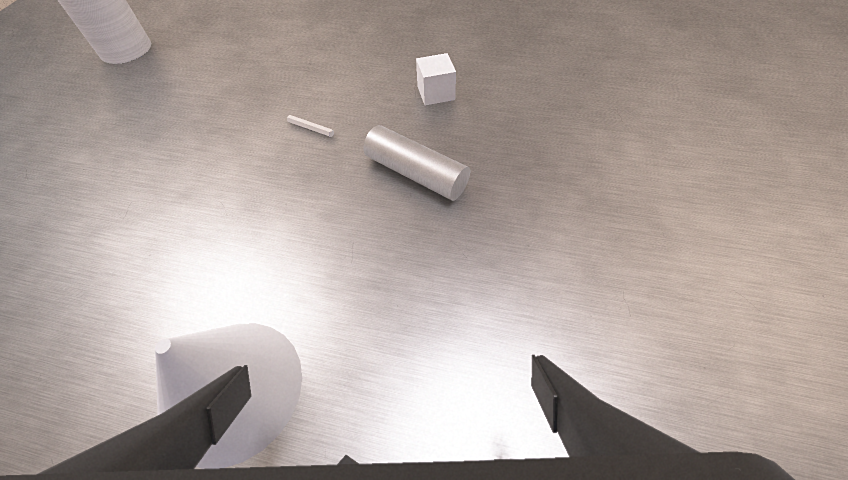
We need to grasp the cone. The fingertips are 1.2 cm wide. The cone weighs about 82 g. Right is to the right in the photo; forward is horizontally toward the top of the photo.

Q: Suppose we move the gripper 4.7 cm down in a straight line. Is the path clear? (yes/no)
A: yes
